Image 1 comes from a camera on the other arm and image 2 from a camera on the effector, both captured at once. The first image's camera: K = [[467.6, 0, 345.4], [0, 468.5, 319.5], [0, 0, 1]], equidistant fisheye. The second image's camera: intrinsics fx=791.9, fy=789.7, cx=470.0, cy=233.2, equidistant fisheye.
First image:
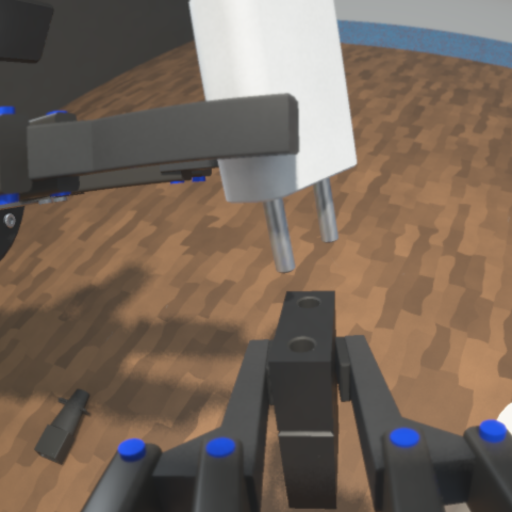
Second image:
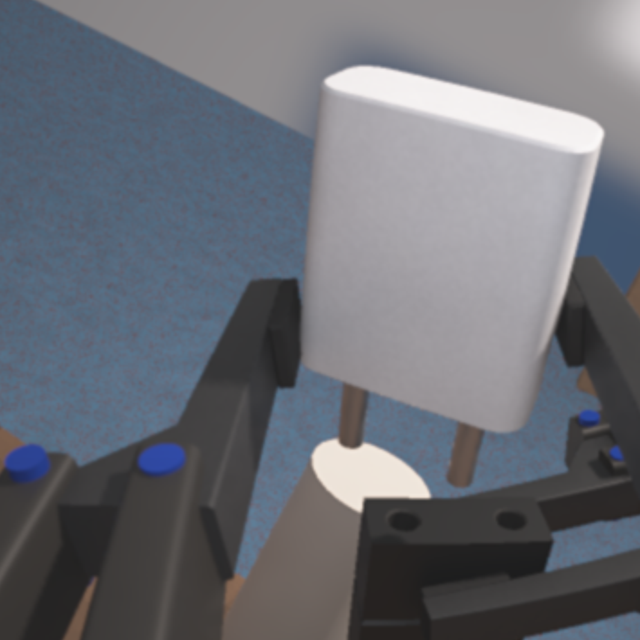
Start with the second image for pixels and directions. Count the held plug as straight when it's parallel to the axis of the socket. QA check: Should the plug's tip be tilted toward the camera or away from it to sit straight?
The tip should be tilted 7° toward the camera.
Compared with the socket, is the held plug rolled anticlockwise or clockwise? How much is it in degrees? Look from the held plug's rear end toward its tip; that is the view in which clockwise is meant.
clockwise, 29°
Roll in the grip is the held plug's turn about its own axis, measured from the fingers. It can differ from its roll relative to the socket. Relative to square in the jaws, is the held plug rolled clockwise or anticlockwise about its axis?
clockwise
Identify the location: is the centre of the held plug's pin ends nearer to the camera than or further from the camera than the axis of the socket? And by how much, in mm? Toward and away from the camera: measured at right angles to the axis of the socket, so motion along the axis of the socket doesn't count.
nearer, 2.3 mm
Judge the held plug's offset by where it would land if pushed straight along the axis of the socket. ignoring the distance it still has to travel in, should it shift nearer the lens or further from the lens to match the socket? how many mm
further from the lens, 2.3 mm
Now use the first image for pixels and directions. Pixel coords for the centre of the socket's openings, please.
(305, 321)
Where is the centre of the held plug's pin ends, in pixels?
(309, 254)
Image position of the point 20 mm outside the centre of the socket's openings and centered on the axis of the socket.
(300, 237)
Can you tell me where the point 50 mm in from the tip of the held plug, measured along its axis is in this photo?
(273, 38)
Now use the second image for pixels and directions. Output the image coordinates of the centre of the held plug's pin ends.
(403, 461)
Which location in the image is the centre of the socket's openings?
(458, 519)
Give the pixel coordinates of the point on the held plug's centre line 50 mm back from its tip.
(449, 176)
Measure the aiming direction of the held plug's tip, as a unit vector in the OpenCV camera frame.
[-0.16, 0.89, 0.43]
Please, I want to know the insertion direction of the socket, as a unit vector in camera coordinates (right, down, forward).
[-0.16, 0.94, 0.31]
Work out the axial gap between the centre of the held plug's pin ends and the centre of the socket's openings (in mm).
11.9 mm
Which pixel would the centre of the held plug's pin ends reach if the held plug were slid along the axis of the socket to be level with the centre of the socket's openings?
(395, 517)
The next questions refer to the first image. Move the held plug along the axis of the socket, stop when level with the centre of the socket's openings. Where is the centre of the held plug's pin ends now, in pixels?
(311, 299)
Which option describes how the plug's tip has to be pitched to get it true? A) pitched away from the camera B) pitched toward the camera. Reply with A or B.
A
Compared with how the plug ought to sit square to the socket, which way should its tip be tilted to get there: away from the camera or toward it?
Away from the camera
